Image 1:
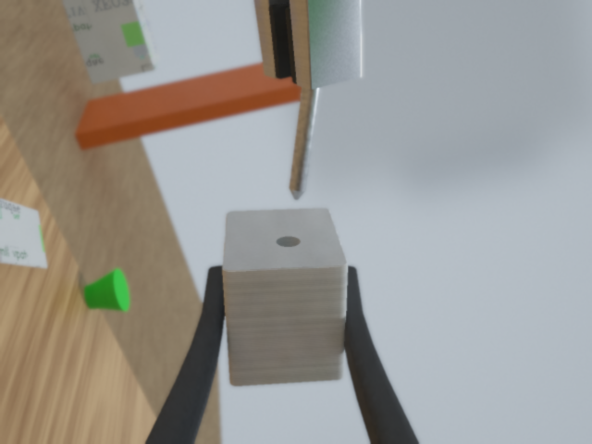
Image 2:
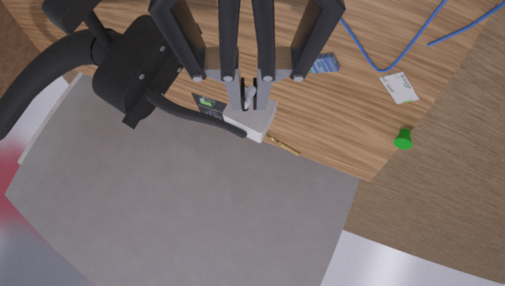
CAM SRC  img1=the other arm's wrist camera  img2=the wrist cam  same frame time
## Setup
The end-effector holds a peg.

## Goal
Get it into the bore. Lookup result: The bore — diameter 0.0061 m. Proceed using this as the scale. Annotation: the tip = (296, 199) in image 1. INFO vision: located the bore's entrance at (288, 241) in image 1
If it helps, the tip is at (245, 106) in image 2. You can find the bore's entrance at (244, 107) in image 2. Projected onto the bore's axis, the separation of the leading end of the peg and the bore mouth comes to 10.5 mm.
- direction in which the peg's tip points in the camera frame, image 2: [-0.08, 0.01, 1.00]
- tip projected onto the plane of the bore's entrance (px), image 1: (296, 238)
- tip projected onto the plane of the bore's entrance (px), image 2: (245, 111)
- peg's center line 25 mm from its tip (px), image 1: (309, 96)

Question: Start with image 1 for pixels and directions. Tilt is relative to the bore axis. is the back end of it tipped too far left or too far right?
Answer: right
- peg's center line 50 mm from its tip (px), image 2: (250, 94)

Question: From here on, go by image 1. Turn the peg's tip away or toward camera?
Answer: away

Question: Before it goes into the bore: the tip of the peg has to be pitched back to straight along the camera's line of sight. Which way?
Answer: Away from the lens

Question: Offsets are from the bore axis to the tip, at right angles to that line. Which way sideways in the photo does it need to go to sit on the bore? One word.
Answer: left

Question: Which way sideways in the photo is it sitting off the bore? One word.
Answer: right

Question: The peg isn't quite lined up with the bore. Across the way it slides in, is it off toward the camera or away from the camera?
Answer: away

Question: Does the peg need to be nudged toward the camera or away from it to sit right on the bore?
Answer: Toward it
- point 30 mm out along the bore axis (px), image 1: (287, 124)
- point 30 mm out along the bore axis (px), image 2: (243, 92)

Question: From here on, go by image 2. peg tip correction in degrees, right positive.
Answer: 4

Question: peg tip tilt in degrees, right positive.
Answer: -4
